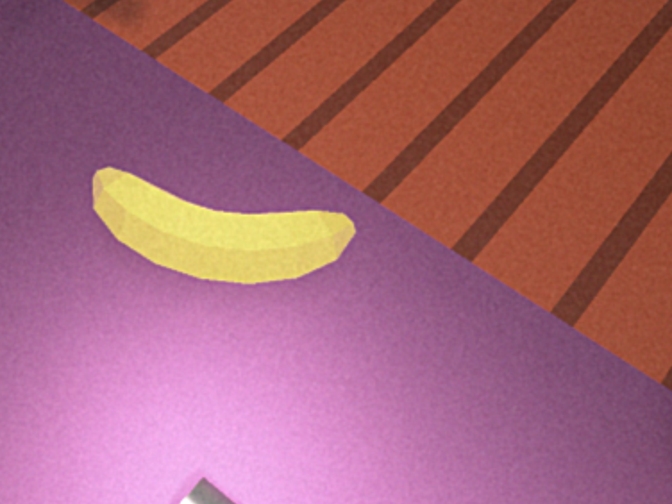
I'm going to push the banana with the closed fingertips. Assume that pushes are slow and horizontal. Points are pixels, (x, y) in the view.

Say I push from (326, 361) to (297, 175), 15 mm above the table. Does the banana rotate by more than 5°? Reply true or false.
true
